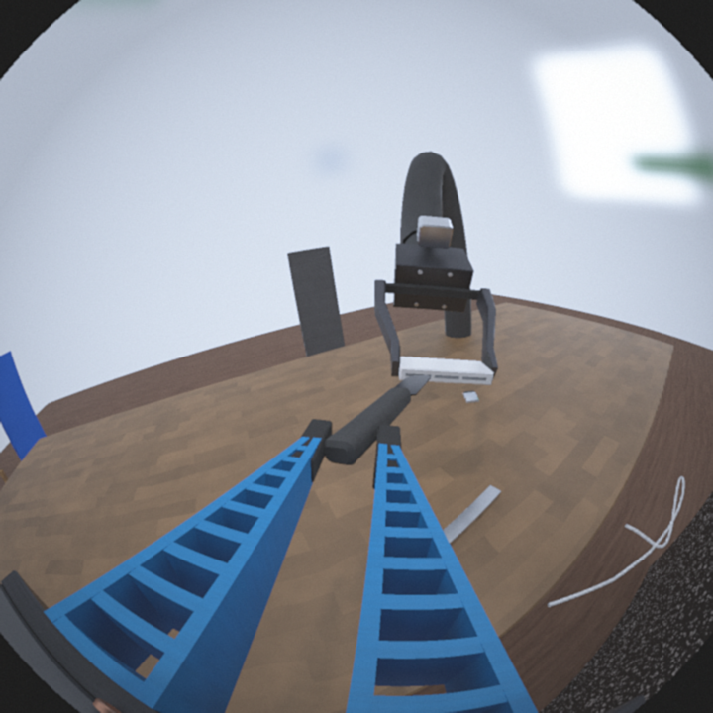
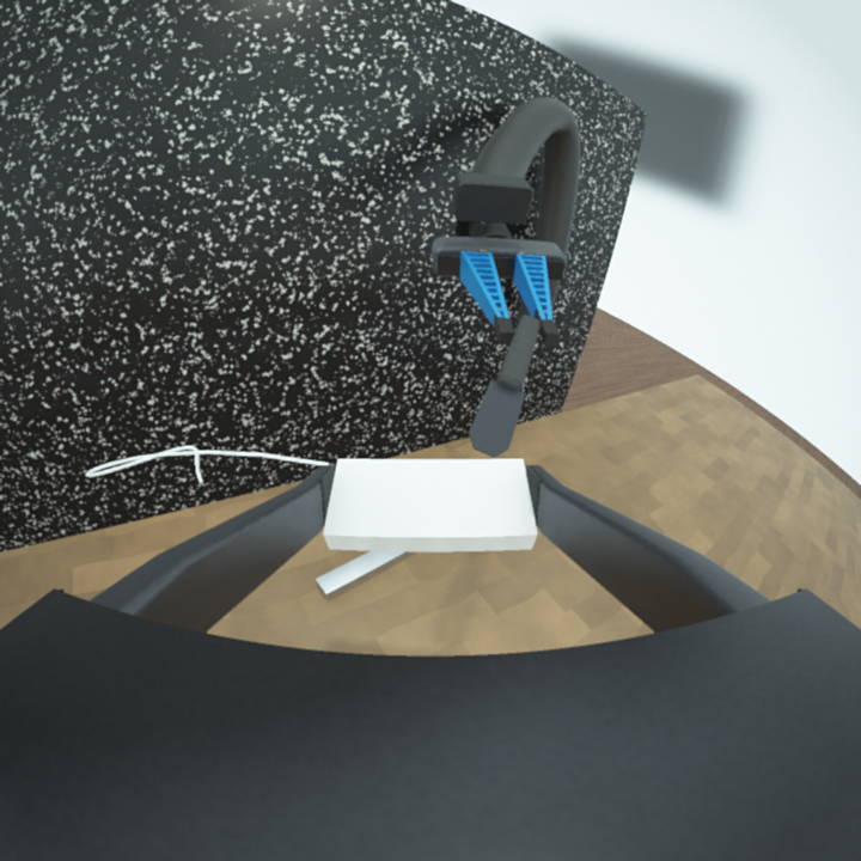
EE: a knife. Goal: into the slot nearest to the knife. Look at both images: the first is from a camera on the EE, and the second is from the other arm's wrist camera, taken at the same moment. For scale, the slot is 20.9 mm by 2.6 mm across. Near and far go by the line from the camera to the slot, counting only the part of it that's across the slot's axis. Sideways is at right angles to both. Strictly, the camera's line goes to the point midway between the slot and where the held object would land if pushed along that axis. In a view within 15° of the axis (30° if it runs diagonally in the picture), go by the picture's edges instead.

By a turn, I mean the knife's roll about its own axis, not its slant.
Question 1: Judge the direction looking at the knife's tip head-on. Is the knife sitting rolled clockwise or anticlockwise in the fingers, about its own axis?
Clockwise

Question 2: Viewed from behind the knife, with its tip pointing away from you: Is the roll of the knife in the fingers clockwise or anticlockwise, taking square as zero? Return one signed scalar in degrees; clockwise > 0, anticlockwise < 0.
-12

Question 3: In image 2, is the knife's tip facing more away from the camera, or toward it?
Toward
